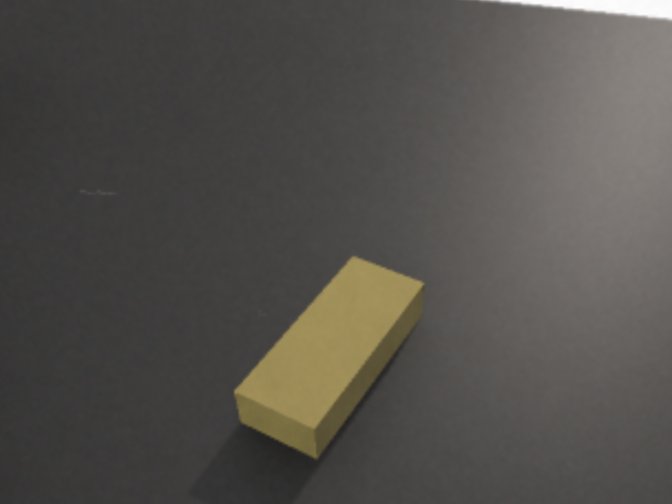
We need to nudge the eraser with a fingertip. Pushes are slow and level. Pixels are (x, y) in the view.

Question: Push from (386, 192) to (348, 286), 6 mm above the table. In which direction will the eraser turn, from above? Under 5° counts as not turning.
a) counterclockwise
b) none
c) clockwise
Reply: b
